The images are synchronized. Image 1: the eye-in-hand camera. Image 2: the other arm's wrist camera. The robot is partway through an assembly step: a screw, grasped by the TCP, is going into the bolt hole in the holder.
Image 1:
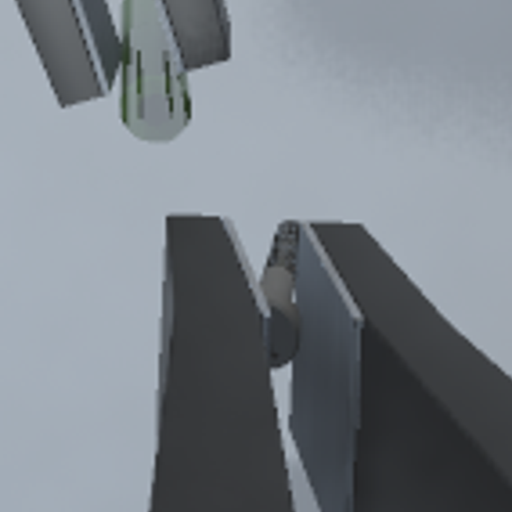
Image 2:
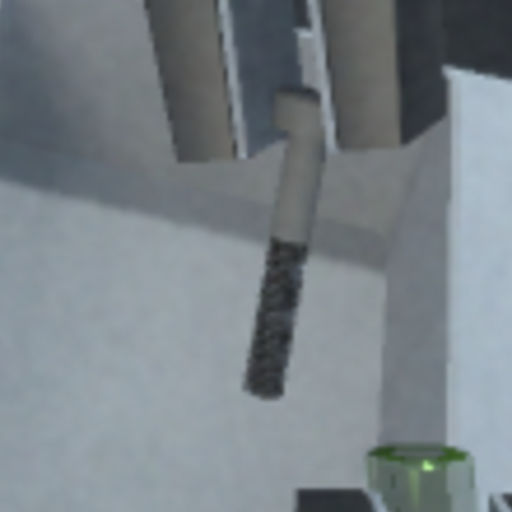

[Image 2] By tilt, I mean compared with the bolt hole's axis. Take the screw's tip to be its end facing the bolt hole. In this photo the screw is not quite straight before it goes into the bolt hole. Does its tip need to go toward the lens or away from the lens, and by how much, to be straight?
Toward the lens, 10°
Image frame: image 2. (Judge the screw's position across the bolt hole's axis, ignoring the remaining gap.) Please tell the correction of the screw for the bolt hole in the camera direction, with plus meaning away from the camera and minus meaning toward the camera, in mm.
-18 mm
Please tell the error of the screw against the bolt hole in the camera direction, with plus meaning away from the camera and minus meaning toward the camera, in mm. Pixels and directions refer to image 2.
+18 mm
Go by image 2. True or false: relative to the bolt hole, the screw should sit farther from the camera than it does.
False
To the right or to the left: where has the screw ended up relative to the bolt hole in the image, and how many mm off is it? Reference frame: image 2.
To the left, 14 mm
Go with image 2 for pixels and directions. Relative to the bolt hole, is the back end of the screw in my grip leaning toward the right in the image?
Yes
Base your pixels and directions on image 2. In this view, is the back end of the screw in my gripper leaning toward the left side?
No
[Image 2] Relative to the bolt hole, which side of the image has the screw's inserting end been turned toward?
Left
